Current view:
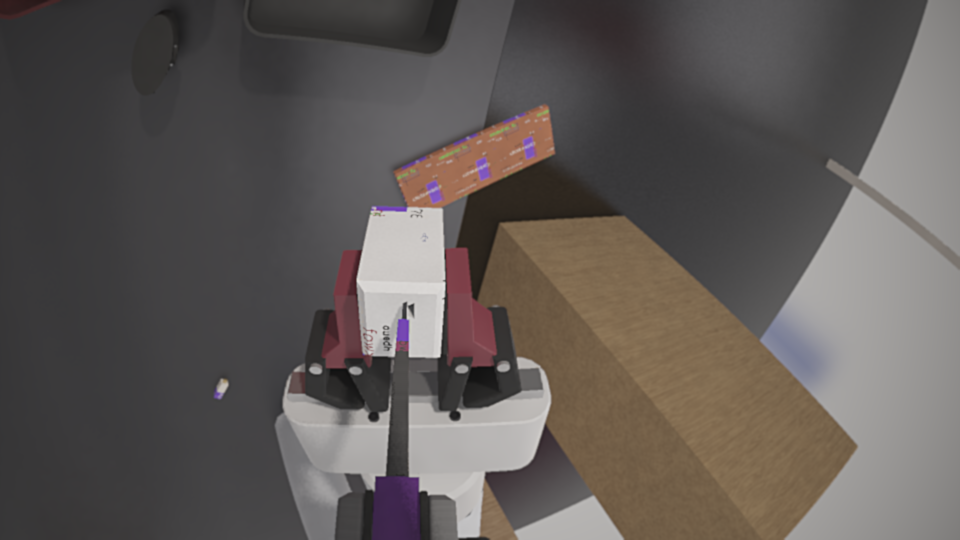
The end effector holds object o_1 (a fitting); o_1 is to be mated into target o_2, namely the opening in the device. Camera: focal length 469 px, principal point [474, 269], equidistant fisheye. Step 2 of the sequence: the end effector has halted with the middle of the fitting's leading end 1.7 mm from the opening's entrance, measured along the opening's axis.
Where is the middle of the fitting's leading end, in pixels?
[404, 307]

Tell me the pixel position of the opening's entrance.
[411, 310]

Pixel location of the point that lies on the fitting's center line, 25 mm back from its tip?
[401, 379]

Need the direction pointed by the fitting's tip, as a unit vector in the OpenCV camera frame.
[-0.08, -0.60, 0.80]

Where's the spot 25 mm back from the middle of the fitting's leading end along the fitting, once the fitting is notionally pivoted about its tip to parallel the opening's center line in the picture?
[401, 379]

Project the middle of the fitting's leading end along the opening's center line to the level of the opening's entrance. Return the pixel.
[405, 303]

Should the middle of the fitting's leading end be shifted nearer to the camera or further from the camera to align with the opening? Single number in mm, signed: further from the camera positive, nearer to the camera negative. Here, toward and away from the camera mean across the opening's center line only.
2.6

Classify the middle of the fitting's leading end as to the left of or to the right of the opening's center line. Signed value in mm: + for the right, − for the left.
-1.7

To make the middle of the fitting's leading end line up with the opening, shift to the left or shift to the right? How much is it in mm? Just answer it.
1.7 mm right
